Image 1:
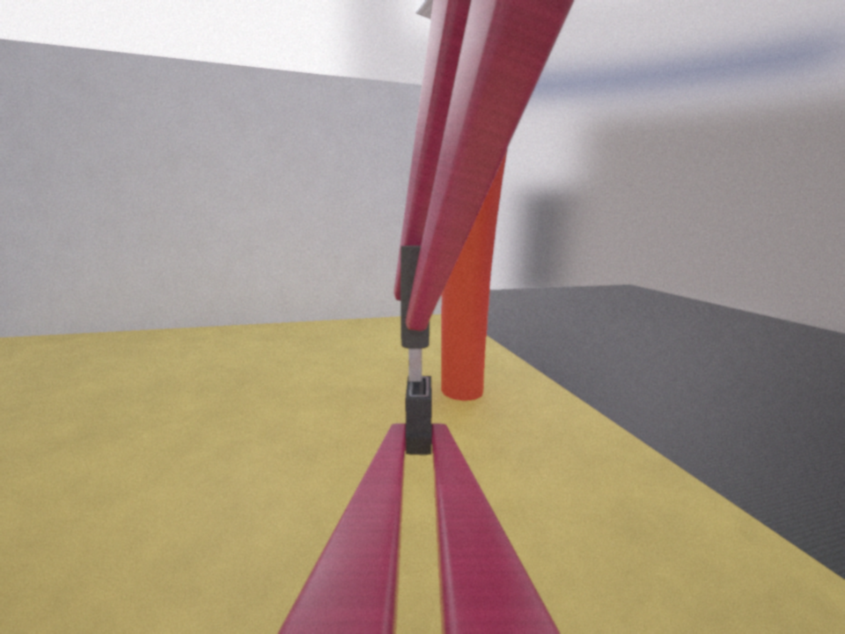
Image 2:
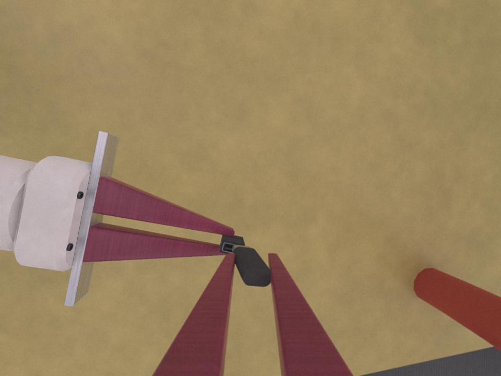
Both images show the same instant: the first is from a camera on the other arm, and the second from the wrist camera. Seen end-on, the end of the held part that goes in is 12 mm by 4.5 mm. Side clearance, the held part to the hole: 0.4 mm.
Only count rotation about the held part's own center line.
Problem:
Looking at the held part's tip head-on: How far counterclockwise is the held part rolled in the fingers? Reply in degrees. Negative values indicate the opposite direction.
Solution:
10.9
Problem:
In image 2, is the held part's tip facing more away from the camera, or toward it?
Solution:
away
